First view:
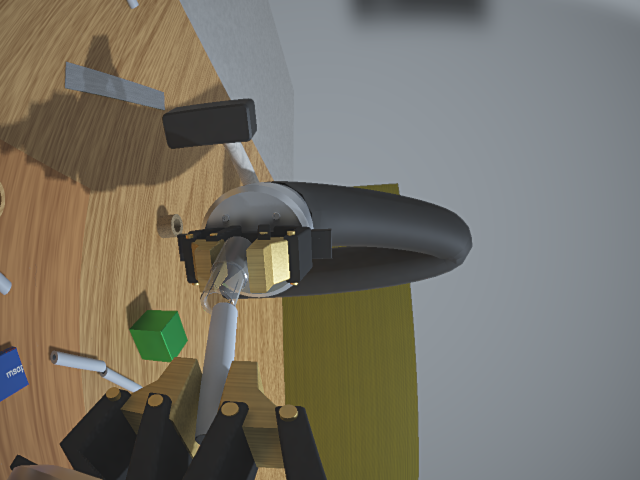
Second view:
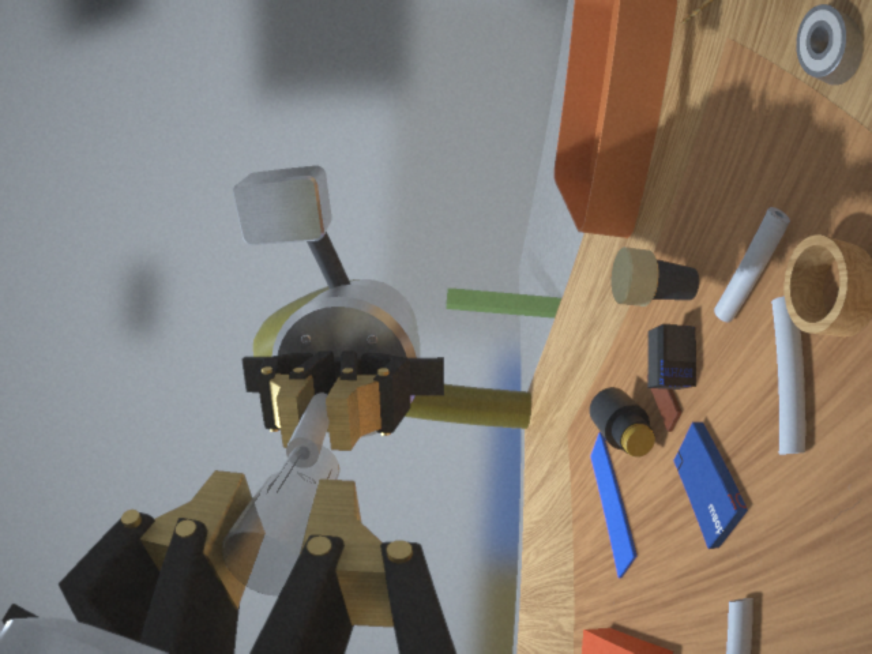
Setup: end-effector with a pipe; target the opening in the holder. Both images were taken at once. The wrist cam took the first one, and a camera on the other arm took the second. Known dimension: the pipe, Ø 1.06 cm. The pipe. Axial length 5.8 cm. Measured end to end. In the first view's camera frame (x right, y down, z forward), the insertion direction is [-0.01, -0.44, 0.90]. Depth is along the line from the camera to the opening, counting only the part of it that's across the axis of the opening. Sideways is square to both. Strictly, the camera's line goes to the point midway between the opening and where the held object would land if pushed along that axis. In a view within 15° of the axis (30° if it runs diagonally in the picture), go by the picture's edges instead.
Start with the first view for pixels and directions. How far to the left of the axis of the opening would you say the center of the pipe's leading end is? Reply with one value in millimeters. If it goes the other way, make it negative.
-4.3

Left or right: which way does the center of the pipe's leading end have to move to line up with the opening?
Left

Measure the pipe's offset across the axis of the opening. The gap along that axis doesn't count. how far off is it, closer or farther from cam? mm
closer, 3.5 mm

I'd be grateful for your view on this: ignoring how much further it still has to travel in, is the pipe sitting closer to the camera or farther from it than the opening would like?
closer

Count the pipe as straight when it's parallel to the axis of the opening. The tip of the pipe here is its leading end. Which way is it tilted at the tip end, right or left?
left

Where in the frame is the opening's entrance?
(217, 304)

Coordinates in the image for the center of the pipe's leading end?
(224, 311)

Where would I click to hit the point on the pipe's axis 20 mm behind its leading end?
(220, 348)

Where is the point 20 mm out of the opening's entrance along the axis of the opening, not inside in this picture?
(204, 335)

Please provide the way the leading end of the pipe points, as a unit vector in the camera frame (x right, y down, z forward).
[-0.15, -0.49, 0.86]

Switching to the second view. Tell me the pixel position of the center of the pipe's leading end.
(302, 453)

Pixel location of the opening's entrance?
(314, 466)

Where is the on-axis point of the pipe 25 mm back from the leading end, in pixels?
(312, 428)

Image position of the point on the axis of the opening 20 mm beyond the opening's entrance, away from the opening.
(328, 439)

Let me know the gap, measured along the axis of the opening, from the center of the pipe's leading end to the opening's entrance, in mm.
6.6

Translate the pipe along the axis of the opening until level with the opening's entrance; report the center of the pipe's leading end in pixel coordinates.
(296, 462)

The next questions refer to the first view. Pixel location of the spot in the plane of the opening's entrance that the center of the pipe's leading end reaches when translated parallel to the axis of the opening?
(228, 302)

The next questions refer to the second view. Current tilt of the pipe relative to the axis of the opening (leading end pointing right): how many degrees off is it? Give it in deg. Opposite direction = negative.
4

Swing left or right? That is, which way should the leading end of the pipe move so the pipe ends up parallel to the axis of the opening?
Left
